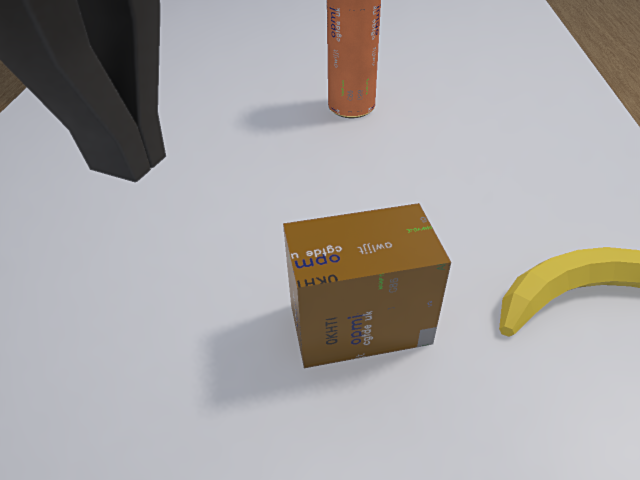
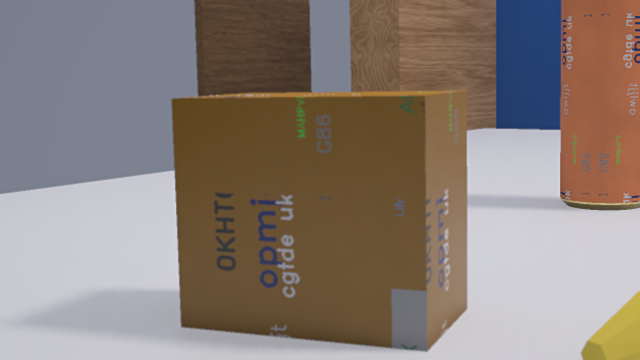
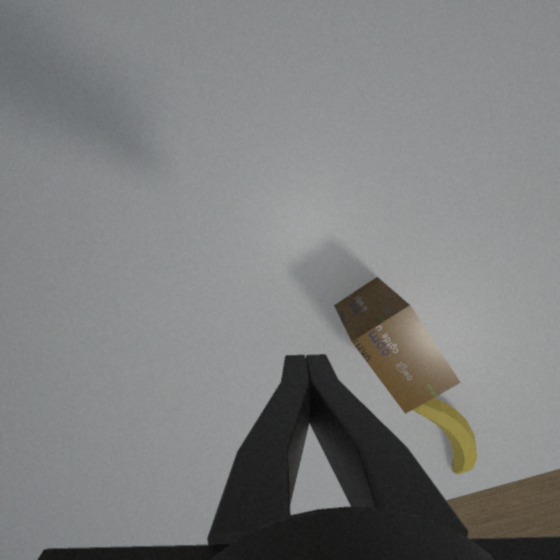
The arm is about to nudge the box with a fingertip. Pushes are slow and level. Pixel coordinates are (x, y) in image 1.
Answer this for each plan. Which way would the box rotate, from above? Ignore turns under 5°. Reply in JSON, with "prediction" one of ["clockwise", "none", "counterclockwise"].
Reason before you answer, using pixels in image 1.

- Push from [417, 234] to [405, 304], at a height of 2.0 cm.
Center of mass: [361, 286]
Looking along the push, its line passes 2.9 cm left of the center of mass.
Pushing on the left turns it clockwise.
Answer: {"prediction": "clockwise"}
